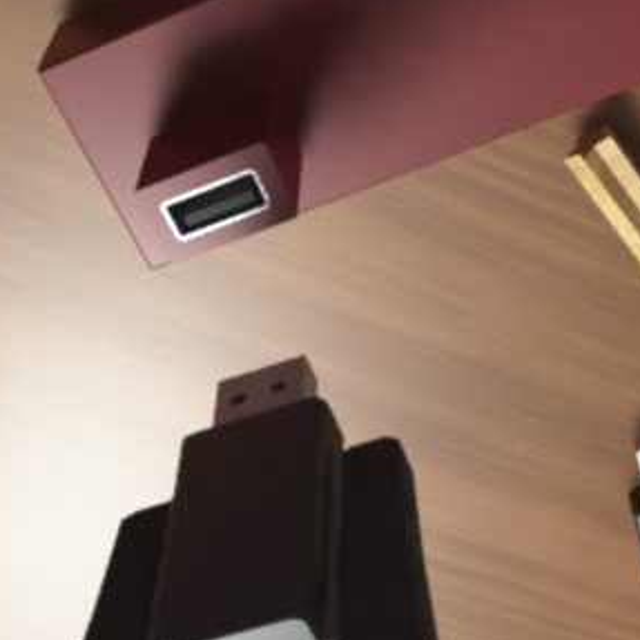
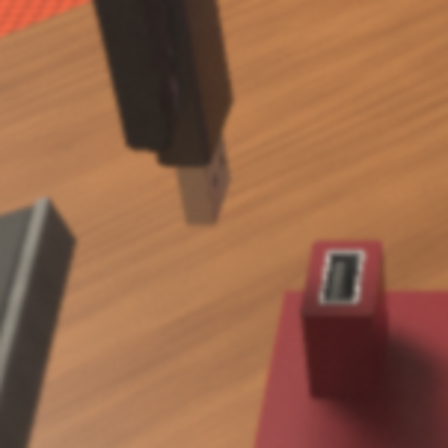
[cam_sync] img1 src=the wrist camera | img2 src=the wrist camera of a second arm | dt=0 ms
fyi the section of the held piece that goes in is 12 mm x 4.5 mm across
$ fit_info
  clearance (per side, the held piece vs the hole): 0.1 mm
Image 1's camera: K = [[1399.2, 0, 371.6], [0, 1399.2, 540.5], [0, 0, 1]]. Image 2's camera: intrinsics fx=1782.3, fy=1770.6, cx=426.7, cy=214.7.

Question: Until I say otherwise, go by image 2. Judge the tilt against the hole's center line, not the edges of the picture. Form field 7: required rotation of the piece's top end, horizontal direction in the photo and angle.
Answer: Right, 2°
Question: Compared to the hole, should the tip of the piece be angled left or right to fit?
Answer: Left.
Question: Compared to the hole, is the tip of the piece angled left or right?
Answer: Right.
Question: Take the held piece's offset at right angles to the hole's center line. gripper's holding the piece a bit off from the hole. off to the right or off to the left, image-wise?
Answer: to the left
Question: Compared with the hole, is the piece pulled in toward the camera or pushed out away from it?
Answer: Pushed out
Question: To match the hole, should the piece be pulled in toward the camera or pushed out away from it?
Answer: Pulled in
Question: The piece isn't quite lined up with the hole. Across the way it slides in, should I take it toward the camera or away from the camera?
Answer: toward
